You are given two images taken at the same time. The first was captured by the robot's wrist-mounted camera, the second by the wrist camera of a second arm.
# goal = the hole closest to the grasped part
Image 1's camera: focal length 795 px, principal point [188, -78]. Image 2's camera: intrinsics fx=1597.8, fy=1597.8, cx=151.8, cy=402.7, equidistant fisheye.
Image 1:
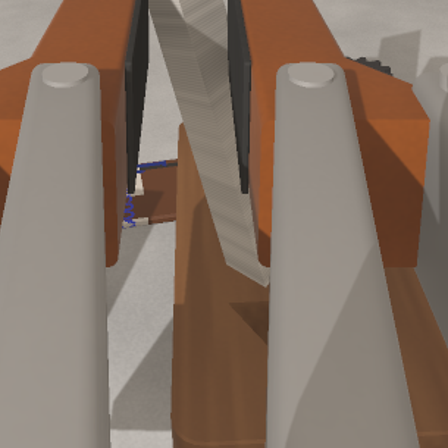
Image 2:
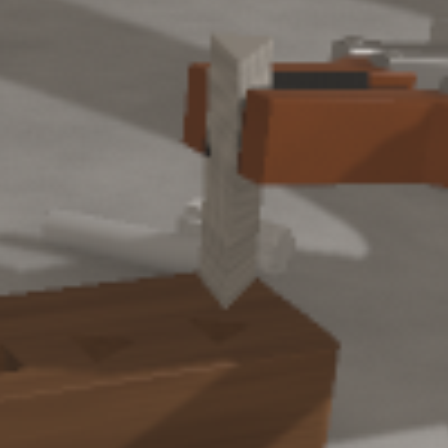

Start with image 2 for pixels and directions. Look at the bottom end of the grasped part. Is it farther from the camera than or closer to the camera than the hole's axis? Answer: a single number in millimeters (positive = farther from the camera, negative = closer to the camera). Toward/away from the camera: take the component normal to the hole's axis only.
-1.0
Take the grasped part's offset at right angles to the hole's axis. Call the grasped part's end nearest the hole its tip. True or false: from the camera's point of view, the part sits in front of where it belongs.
True
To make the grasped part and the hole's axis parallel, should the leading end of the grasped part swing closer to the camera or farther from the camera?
Closer
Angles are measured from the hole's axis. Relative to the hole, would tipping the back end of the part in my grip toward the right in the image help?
Yes
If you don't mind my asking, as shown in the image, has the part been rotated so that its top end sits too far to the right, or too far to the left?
Its top end sits 2° too far to the left.
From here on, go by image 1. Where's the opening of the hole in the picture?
[272, 318]
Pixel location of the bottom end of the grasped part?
[262, 265]
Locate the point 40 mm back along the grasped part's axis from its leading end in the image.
[189, 22]
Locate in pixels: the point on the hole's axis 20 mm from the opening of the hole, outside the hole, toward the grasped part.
[268, 206]
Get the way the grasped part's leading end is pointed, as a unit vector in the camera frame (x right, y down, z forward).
[0.29, 0.96, 0.05]
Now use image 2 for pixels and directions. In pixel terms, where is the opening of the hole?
[218, 329]
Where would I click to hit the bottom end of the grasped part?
[226, 288]
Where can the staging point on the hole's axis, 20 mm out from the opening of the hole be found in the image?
[227, 240]
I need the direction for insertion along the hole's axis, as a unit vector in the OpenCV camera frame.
[-0.07, 0.89, 0.45]
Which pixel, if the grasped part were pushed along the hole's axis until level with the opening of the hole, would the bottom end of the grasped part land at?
[221, 331]
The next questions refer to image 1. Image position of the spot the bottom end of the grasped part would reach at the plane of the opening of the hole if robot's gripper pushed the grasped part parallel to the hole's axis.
[265, 319]
